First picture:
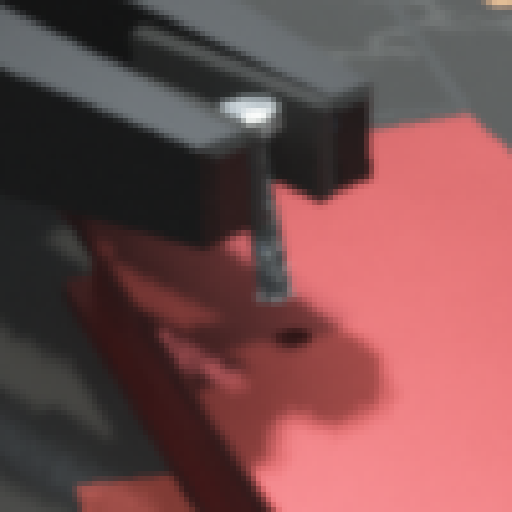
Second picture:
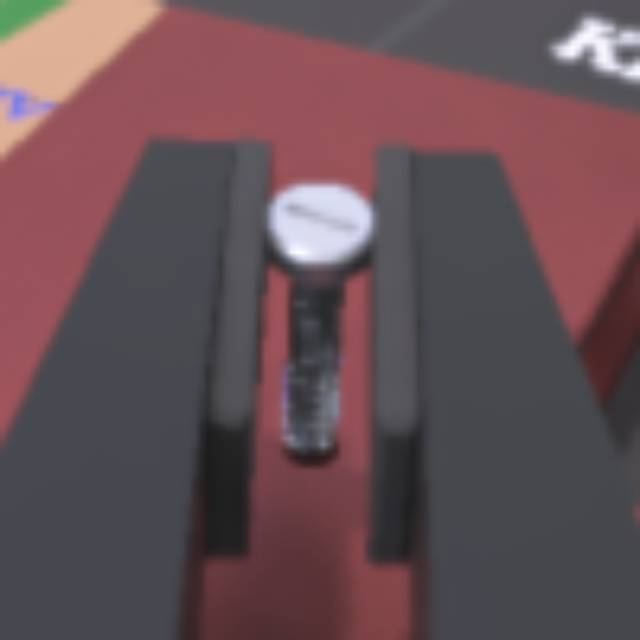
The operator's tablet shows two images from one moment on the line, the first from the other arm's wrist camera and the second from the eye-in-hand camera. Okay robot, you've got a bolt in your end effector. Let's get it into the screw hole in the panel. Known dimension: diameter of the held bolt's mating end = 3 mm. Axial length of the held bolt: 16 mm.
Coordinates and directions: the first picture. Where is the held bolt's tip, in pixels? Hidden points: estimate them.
[276, 297]
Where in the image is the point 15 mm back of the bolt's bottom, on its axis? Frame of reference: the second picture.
[319, 238]
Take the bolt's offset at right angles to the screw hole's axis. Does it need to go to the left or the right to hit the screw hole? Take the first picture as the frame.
right
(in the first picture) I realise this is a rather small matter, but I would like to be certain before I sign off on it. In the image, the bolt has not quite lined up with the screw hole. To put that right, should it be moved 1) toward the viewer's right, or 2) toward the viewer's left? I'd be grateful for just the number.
1
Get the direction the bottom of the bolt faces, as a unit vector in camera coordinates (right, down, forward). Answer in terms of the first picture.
[0.21, 0.90, 0.38]
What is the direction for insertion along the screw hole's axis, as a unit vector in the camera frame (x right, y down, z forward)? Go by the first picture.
[0.10, 0.85, 0.52]
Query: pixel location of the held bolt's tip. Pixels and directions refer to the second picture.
[310, 432]
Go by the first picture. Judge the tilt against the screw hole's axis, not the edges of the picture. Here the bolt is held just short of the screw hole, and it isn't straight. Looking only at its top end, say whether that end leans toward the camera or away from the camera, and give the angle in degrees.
Away from the camera, 8°
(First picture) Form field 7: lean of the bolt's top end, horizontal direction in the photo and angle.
Left, 7°
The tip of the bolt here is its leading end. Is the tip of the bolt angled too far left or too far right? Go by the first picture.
Too far right
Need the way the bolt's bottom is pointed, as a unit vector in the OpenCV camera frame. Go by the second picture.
[-0.07, 0.75, 0.65]
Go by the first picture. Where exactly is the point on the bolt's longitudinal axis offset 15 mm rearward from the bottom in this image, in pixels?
[245, 125]
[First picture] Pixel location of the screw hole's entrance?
[293, 337]
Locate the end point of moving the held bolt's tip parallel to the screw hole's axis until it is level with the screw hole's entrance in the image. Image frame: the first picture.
[277, 328]
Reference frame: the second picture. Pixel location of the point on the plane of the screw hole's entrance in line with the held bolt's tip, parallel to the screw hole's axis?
[308, 473]
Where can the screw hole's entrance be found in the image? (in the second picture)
[311, 450]
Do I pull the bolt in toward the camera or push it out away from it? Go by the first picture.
Pull it in toward the camera, 1.7 mm.
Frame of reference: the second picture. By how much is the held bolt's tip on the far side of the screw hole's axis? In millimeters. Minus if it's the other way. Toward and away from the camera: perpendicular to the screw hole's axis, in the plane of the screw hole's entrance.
-2.2
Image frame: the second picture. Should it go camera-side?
No.
